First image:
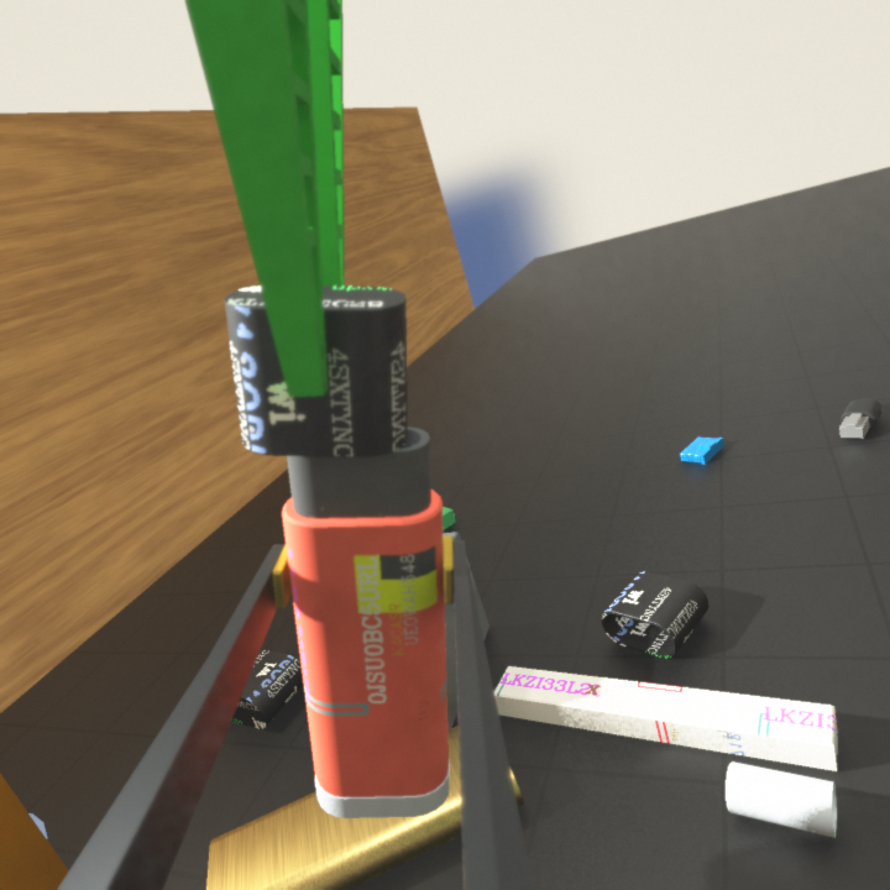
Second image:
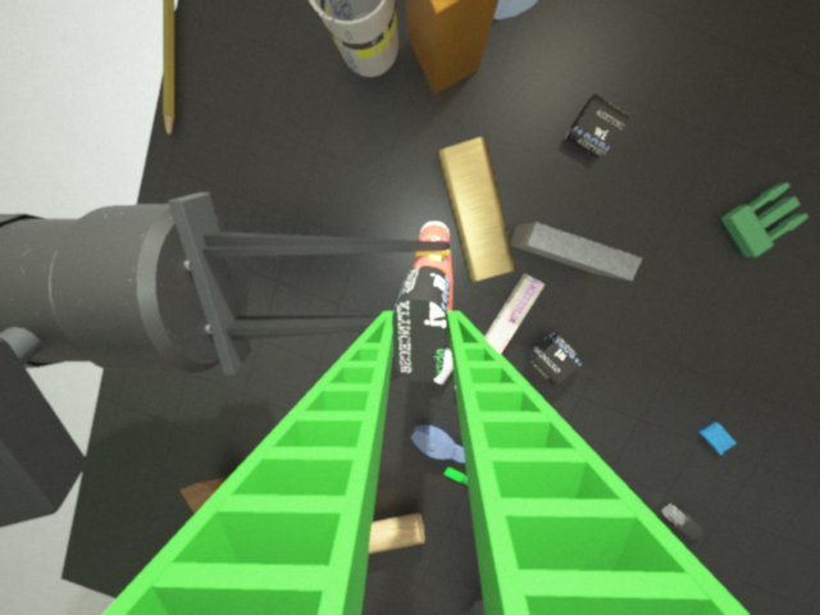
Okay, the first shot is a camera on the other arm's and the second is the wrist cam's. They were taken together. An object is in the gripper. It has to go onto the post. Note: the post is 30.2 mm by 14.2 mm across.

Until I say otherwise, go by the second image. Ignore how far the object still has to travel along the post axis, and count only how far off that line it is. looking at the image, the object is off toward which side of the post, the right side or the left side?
the left side
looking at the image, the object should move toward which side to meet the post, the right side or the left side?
the right side
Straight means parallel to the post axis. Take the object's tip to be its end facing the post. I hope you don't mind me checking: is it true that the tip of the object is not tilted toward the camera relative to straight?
No
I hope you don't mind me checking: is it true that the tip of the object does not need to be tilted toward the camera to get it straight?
Yes
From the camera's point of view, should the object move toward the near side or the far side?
Toward the far side.
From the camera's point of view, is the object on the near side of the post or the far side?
The near side.
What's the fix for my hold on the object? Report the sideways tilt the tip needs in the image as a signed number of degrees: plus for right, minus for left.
-3.9°
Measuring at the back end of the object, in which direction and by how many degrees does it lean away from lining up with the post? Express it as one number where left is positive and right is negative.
+3.9°
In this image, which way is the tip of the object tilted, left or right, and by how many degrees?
Right, 3.9 degrees
